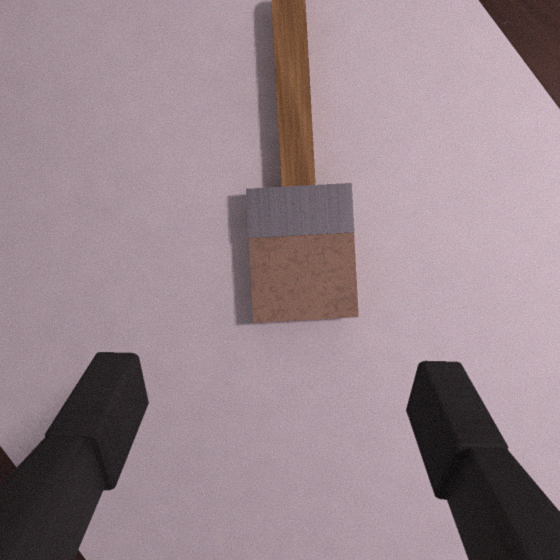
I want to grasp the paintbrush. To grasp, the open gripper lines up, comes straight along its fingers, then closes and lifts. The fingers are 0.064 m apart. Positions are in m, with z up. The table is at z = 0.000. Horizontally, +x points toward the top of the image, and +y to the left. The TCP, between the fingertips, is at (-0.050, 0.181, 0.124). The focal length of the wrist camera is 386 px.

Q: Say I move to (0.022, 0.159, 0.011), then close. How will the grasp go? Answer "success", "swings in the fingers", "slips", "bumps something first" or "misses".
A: bumps something first

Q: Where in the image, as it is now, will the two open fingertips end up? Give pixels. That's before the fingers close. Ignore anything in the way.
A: (261, 189) and (381, 192)

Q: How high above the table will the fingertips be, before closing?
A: 0.011 m

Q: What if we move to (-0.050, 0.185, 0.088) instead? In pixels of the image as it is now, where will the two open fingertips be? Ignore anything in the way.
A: (172, 351) and (364, 356)

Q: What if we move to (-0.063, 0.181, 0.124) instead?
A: (144, 432) and (411, 439)

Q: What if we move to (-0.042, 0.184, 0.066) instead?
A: (189, 320) and (353, 324)

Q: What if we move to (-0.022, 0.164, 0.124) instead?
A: (217, 265) and (483, 272)
